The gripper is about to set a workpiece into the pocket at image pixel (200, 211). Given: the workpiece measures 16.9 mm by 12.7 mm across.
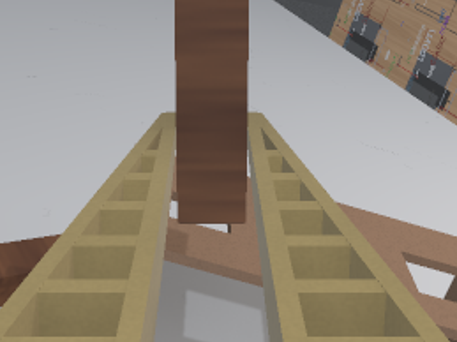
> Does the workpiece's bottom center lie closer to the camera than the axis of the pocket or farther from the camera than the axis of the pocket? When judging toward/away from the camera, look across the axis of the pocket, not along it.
Closer

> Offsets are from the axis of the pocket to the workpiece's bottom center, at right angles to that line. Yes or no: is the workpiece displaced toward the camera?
Yes

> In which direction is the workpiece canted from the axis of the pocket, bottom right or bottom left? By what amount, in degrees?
18° right

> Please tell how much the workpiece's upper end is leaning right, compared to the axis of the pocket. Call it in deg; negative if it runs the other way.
-18

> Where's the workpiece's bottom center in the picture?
(211, 211)

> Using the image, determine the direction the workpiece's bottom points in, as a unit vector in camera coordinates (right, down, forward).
[0.00, 0.97, 0.23]

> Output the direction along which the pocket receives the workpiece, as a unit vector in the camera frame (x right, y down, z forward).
[-0.30, 0.92, 0.27]

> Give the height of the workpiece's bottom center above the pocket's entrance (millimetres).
10.4

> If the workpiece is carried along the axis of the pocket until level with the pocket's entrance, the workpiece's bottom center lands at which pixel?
(199, 245)

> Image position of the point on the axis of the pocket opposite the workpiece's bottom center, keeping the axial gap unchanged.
(211, 180)
